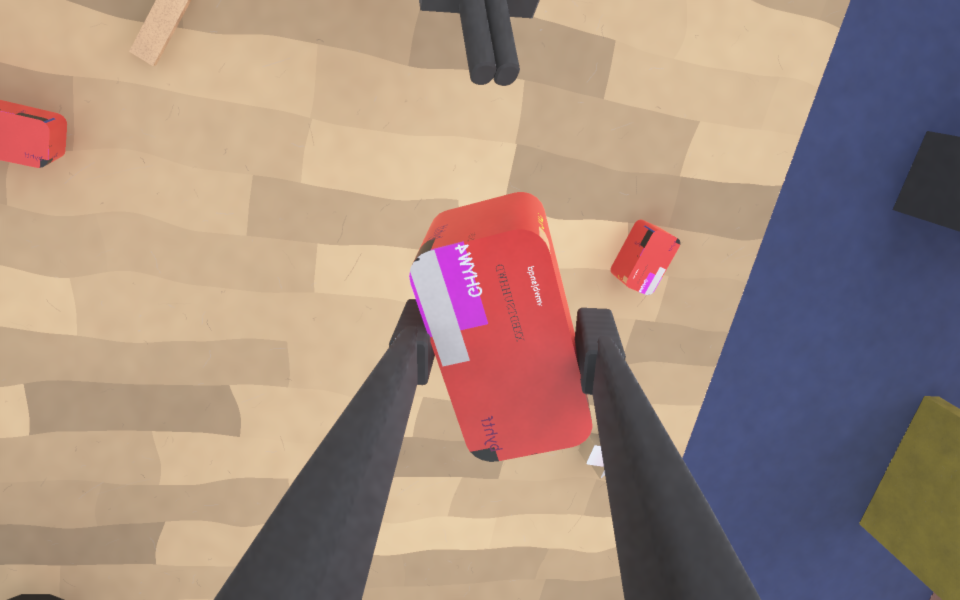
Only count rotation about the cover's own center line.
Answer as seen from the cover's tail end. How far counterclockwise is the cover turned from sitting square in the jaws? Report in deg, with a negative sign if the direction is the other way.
17
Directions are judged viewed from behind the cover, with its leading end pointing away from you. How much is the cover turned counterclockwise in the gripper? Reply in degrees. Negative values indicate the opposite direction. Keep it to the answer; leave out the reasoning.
17
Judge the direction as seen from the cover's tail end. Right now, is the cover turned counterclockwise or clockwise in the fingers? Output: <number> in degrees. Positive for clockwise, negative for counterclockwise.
-17
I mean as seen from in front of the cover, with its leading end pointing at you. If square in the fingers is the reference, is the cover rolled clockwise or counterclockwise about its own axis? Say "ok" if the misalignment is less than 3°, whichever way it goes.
Clockwise
